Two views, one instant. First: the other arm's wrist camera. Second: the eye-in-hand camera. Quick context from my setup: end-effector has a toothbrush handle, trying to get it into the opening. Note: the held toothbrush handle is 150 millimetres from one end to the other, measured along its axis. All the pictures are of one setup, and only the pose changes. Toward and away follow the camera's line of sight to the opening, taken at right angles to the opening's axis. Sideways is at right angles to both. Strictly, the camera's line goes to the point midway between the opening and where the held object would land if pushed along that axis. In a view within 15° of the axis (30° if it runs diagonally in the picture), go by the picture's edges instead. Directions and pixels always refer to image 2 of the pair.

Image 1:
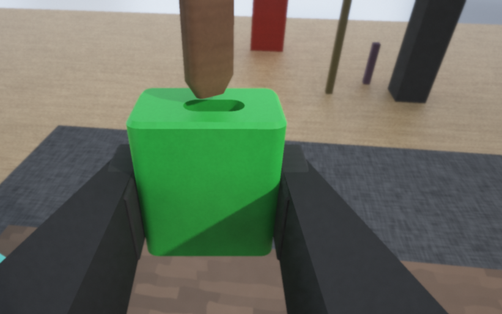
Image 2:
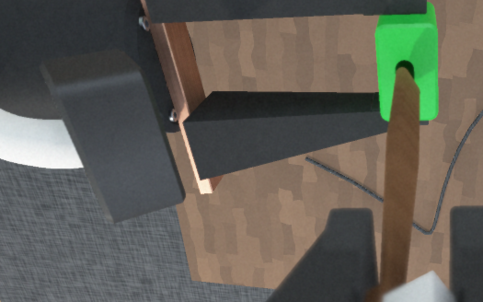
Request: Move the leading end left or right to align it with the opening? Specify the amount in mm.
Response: Left, 1.2 mm

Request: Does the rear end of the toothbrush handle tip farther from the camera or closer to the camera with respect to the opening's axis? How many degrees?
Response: Closer, 1°

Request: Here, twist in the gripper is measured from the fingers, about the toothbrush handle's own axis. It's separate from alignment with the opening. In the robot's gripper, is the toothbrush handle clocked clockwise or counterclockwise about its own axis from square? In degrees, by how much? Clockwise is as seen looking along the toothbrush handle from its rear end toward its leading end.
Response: Counterclockwise, 32°

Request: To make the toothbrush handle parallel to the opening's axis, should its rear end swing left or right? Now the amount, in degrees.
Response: Right, 1°

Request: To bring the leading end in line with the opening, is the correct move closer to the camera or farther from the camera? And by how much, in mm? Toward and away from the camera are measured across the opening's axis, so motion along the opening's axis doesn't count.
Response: Farther, 1.0 mm

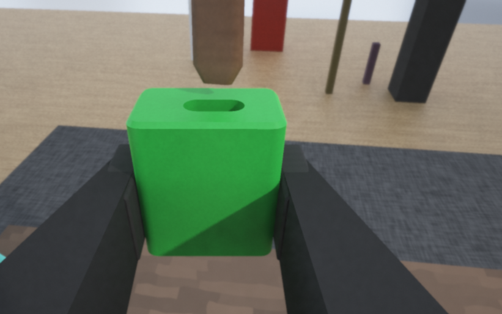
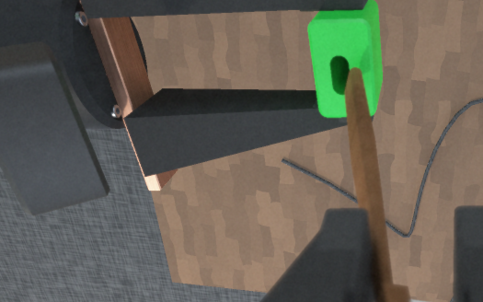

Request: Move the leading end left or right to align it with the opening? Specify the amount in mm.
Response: Left, 4.4 mm

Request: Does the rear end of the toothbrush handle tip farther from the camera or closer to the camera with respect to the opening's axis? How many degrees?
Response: Closer, 4°

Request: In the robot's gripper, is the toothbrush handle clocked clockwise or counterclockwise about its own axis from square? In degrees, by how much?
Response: Clockwise, 19°

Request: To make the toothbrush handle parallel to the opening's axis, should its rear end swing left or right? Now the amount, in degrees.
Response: Left, 8°
